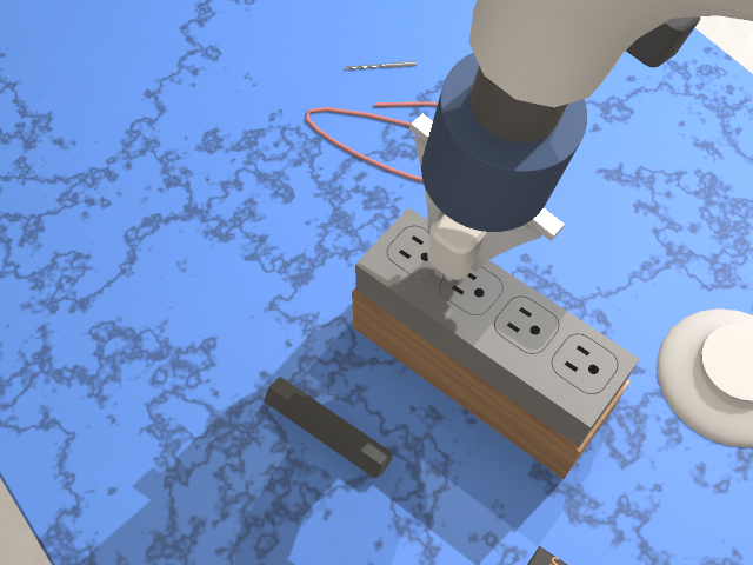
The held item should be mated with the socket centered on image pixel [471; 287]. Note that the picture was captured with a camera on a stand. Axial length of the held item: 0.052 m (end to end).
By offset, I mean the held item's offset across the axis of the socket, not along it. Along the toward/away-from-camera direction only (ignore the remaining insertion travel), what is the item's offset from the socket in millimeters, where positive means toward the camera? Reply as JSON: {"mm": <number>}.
{"mm": -7.3}
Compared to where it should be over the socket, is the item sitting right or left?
left
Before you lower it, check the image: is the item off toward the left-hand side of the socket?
Yes
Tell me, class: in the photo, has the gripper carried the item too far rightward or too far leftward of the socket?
It has carried it too far leftward.
